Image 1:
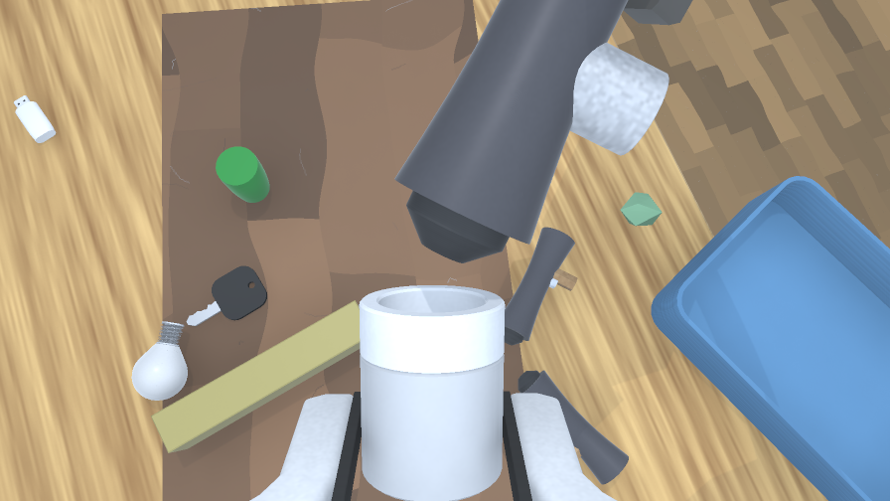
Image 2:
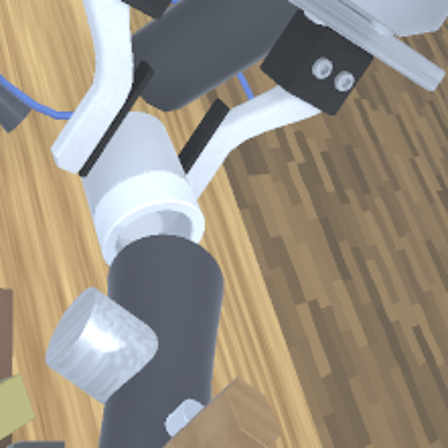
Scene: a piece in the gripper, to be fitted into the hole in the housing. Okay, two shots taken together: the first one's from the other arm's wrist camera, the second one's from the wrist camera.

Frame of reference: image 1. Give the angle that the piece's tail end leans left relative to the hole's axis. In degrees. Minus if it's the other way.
-25

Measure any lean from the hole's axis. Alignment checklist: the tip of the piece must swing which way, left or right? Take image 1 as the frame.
right

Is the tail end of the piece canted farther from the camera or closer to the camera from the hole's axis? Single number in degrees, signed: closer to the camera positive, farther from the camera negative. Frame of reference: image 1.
-1

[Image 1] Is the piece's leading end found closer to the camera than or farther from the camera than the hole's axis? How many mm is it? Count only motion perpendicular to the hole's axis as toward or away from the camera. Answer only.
2.1 mm closer

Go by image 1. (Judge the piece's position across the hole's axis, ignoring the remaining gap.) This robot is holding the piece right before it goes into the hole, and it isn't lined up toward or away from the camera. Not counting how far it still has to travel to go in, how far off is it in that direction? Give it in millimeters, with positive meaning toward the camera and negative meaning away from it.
+2.1 mm

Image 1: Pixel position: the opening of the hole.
(432, 299)

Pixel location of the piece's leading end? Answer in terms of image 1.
(442, 252)

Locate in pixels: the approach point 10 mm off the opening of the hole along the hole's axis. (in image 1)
(432, 230)

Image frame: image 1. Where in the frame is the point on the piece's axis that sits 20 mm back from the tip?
(505, 121)

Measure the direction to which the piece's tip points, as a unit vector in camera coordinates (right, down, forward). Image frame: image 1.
[-0.43, 0.90, 0.11]

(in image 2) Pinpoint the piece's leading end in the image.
(167, 261)

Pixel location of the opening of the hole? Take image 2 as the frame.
(154, 239)

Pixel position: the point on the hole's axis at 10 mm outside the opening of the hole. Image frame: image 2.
(170, 283)

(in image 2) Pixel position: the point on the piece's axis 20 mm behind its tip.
(161, 342)

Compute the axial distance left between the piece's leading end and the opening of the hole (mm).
7.1

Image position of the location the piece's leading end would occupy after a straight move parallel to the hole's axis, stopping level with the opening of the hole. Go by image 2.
(156, 230)

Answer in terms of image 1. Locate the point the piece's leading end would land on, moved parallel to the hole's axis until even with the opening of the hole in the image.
(442, 302)

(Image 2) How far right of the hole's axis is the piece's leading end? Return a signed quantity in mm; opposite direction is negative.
0.8

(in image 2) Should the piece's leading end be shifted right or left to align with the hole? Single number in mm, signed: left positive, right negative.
0.8
